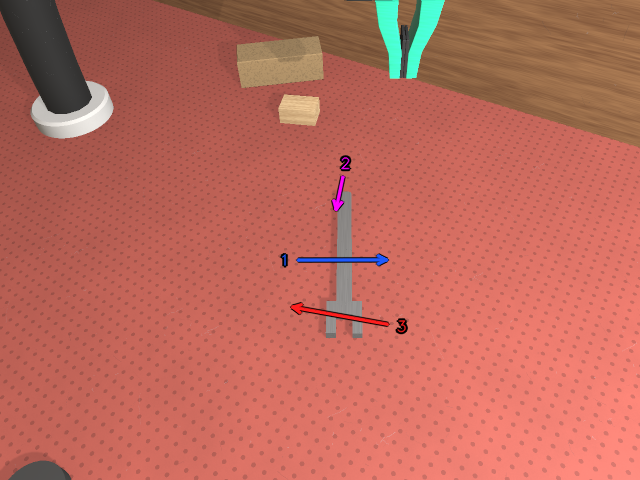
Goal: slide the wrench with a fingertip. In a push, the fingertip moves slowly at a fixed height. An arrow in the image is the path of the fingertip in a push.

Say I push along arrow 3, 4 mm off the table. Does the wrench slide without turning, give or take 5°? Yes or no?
No
